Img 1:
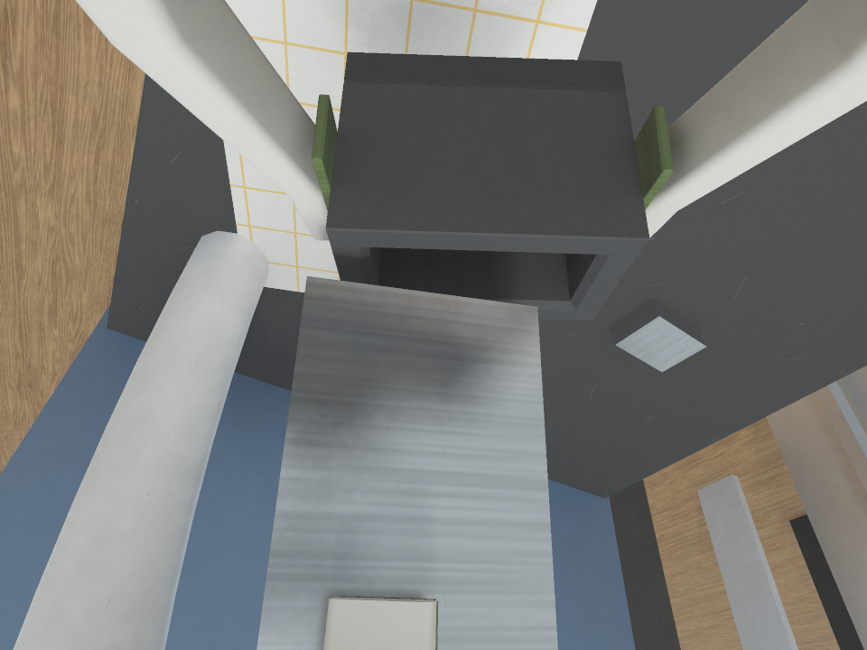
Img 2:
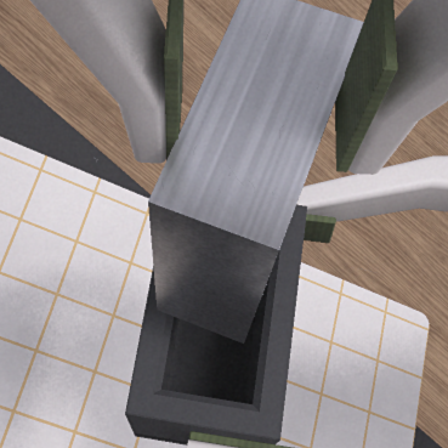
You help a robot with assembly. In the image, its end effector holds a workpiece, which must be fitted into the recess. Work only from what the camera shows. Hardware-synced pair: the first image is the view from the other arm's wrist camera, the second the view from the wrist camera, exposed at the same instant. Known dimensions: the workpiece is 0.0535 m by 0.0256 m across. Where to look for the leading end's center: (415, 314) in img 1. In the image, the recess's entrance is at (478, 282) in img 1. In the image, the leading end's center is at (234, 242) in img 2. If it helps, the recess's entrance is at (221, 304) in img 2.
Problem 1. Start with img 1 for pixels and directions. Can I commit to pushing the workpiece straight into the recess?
No. Roll the workpiece 12 deg counterclockwise, as seen from its back end. Shift the workpiece 15.7 mm right and 1.5 mm away from the camera. Then push it straight in.
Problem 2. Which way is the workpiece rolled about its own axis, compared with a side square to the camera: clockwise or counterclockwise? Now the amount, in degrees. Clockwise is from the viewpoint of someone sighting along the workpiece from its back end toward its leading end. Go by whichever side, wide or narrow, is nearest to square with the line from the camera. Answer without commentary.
11 deg clockwise
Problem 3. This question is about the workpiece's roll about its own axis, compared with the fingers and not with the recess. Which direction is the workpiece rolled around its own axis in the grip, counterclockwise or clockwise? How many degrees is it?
19 deg clockwise
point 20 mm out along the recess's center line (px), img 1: (479, 354)
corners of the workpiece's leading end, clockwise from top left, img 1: (306, 275), (537, 306), (500, 345), (304, 322)
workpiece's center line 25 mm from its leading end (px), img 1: (411, 413)
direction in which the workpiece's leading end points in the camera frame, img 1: [0.02, -0.92, 0.40]
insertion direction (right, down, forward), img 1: [0.02, -0.92, 0.40]
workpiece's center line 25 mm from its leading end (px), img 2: (241, 206)
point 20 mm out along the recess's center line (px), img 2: (225, 282)
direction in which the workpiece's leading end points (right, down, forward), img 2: [-0.01, 0.35, 0.94]
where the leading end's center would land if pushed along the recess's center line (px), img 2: (231, 255)
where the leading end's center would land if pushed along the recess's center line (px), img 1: (417, 278)
